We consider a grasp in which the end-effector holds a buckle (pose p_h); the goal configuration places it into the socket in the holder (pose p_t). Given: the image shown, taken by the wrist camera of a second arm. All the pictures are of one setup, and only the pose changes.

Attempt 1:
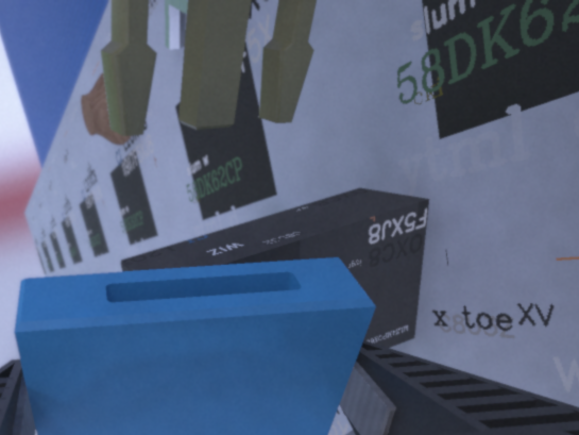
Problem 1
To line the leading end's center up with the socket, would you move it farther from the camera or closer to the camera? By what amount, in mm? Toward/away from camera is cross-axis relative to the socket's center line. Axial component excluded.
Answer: 8 mm closer
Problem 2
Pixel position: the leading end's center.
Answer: (205, 125)
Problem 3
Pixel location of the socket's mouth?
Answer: (202, 286)
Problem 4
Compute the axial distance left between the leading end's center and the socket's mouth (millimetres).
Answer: 26

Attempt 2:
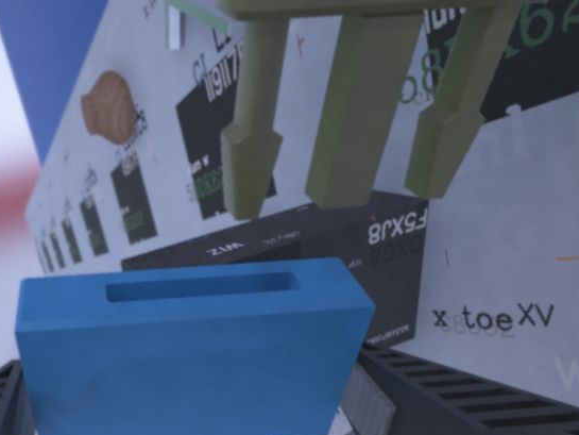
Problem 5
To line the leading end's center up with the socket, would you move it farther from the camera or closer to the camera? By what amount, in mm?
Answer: 5 mm farther
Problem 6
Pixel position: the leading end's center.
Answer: (334, 201)
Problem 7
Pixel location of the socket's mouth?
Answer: (202, 286)
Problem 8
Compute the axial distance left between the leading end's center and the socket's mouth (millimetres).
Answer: 21

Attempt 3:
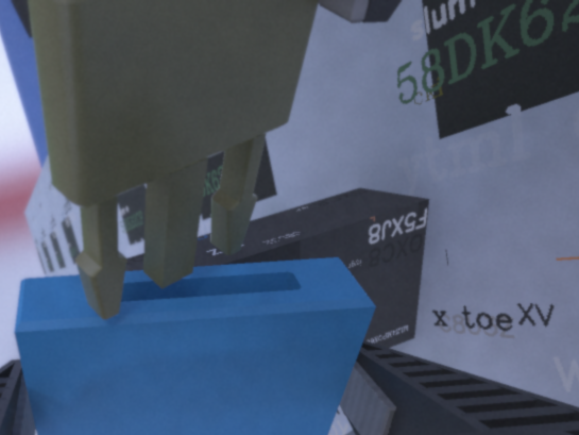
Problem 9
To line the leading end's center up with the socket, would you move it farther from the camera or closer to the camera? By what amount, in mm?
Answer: 1 mm farther
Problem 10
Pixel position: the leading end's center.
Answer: (167, 274)
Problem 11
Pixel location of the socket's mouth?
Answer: (202, 286)
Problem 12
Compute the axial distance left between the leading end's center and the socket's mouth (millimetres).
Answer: 3

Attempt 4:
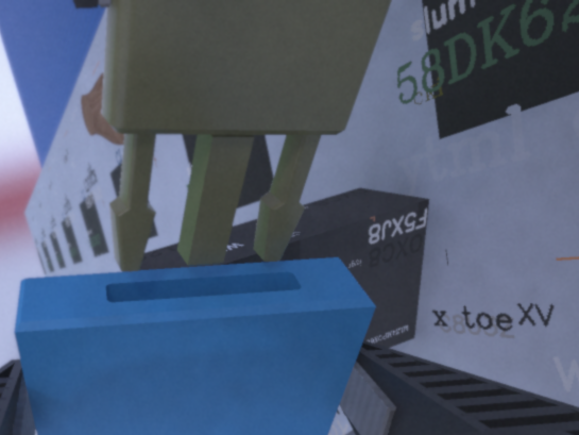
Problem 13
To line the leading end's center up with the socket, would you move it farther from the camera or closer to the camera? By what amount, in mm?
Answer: 3 mm closer
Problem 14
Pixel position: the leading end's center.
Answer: (199, 258)
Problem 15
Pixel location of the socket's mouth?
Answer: (202, 286)
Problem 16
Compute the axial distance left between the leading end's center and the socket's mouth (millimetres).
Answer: 4
